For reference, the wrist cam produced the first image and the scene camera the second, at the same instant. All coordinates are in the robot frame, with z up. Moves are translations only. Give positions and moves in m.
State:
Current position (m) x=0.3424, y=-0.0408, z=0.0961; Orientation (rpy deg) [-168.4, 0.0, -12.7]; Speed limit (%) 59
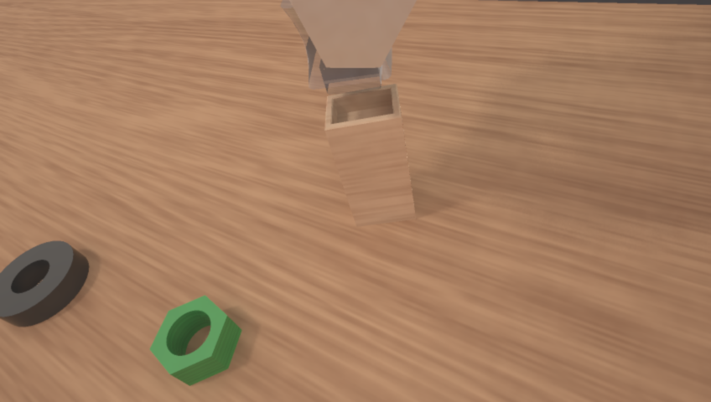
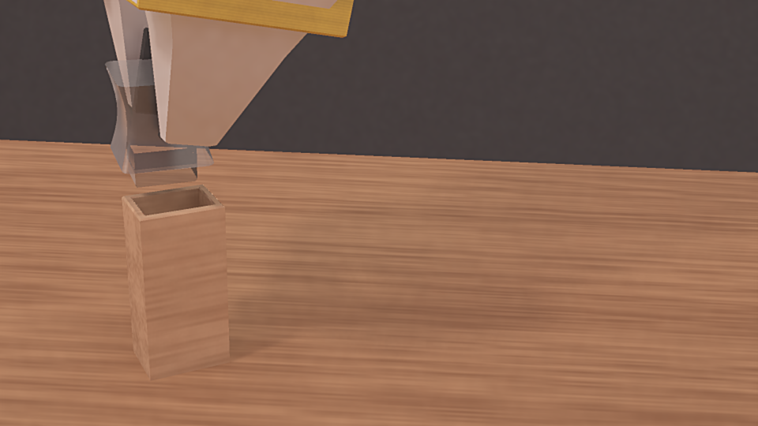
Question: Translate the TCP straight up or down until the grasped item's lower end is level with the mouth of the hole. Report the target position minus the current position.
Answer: x=0.0000, y=0.0000, z=-0.0043
